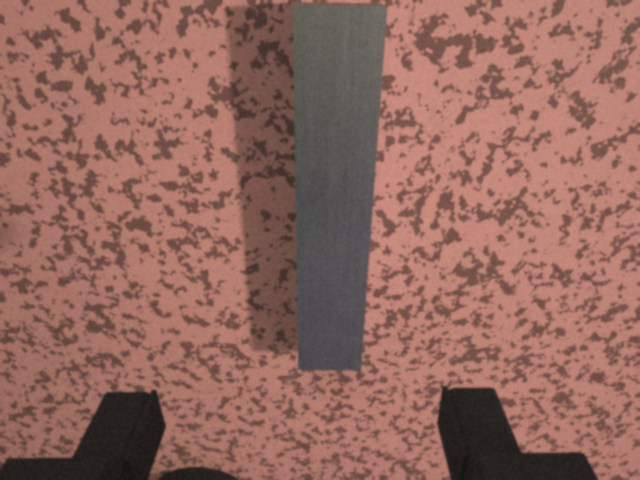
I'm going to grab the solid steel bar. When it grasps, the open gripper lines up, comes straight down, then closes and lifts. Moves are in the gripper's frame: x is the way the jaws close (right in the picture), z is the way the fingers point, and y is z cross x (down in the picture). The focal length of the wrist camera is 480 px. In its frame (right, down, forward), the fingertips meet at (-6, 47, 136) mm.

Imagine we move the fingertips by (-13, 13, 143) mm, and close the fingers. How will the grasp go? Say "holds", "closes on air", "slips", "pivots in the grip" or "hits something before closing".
hits something before closing

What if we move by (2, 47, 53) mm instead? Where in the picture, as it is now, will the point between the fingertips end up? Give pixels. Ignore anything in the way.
(314, 384)

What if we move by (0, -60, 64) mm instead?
(299, 133)

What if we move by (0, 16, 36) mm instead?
(304, 357)
